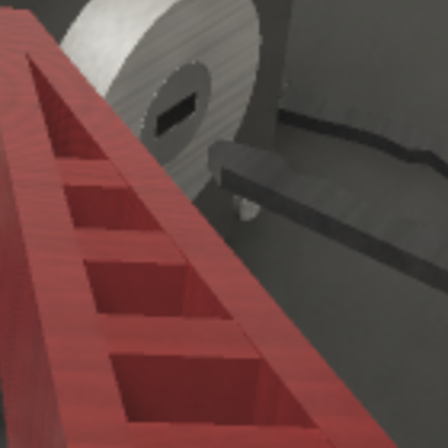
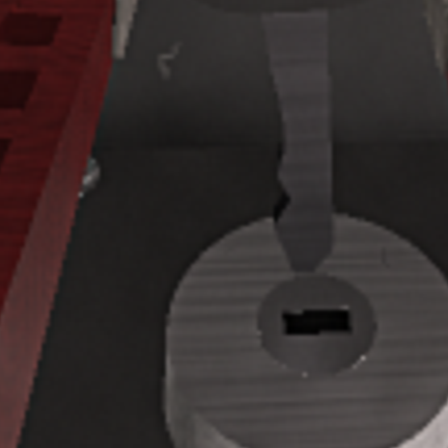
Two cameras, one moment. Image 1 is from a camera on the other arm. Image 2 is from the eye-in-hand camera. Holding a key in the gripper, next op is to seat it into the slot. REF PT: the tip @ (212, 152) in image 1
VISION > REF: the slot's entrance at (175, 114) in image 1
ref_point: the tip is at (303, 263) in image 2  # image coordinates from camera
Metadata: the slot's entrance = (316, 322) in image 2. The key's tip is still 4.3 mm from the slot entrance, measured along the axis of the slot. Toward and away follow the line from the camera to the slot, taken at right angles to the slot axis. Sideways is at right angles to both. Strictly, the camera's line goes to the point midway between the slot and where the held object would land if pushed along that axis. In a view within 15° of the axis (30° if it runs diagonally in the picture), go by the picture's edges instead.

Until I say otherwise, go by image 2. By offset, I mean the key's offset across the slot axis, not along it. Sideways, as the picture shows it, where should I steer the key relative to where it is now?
Further right

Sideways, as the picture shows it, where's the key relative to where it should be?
Too far left

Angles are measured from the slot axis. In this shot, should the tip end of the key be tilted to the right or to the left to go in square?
It should be tilted to the left.

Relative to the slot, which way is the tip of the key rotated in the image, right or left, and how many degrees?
Right, 5 degrees
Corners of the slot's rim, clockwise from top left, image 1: (156, 116), (197, 89), (194, 112), (154, 139)

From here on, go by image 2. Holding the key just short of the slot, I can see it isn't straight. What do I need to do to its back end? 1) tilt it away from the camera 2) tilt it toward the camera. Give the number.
1
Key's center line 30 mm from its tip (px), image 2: (293, 21)

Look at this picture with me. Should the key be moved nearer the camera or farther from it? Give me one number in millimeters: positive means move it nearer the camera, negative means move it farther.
+3 mm
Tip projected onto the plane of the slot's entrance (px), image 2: (301, 297)
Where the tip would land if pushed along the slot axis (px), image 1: (181, 133)
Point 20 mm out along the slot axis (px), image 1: (331, 209)
